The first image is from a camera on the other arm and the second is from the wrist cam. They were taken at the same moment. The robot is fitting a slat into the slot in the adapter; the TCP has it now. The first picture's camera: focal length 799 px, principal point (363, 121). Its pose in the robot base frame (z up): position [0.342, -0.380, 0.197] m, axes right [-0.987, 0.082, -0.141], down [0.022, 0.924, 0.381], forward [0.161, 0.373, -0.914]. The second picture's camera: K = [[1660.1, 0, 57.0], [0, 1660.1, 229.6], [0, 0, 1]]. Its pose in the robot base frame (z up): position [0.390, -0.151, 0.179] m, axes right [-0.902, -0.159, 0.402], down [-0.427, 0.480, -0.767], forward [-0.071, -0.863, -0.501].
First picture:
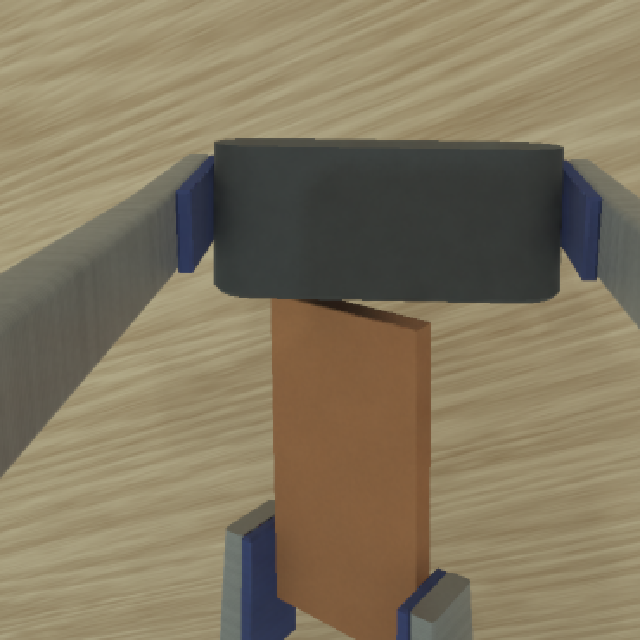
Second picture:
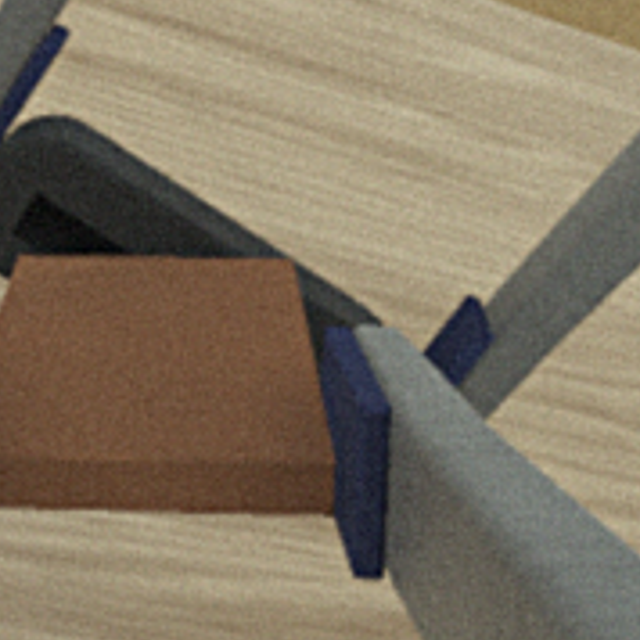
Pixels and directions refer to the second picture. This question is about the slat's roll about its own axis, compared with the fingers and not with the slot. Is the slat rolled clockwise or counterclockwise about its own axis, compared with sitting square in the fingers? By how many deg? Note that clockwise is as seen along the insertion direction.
1° counterclockwise

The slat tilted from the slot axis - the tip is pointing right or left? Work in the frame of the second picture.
right

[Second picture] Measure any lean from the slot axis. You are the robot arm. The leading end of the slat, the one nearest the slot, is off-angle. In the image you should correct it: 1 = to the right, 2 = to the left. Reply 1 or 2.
2

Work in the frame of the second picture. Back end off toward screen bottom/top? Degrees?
Toward screen bottom, 4°

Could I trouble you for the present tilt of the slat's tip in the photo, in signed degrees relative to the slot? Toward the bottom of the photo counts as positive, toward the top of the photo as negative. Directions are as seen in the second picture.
-4°

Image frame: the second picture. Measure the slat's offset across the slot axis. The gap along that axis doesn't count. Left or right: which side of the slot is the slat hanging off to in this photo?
right

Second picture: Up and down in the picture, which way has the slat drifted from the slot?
Up

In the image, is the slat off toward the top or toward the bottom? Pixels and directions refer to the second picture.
Top

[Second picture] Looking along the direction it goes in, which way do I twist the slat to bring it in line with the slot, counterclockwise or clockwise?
Twist it 33° clockwise.
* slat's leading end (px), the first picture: (346, 306)
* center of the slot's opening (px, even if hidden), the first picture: (345, 286)
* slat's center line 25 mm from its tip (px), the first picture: (347, 450)
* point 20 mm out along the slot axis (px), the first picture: (343, 404)
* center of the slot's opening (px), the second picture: (139, 288)
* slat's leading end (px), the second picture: (155, 276)
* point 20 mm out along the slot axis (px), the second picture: (138, 331)
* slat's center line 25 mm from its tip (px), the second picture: (148, 350)
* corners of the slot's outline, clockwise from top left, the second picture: (37, 192), (268, 342), (240, 382), (10, 233)
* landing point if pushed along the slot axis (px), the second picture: (154, 271)
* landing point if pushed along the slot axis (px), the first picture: (346, 290)

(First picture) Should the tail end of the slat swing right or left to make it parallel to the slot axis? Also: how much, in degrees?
1° left
